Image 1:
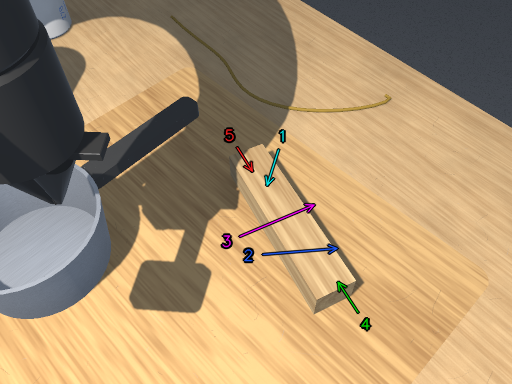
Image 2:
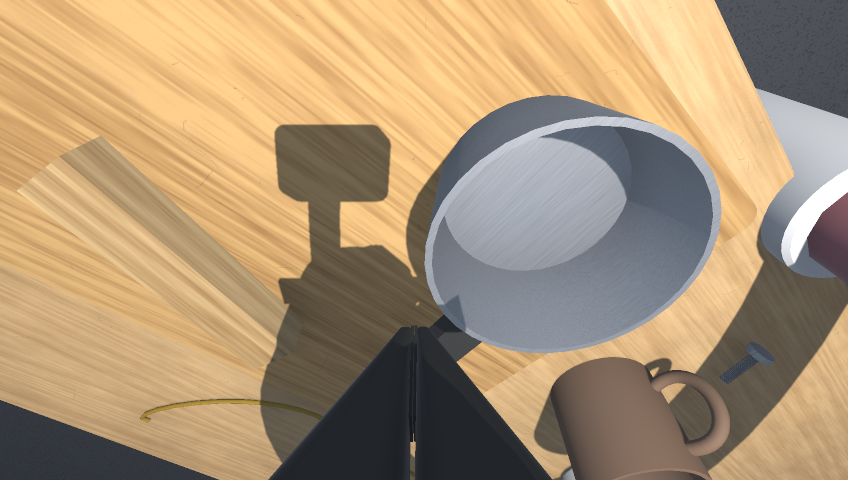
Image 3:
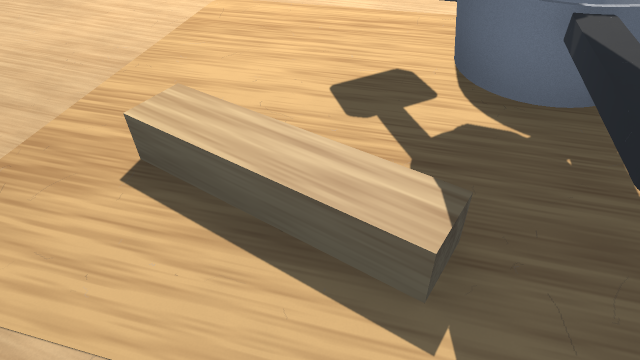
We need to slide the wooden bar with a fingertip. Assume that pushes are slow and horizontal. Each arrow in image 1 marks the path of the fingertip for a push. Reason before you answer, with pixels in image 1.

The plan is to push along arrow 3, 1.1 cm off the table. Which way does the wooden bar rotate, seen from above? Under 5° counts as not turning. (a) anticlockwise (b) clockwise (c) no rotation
Center of mass: [285, 221]
Path: [239, 236] to [313, 205]
Looking along the push, its line passes 0.7 cm left of the center of mass.
Pushing on the left turns it clockwise.
Answer: b
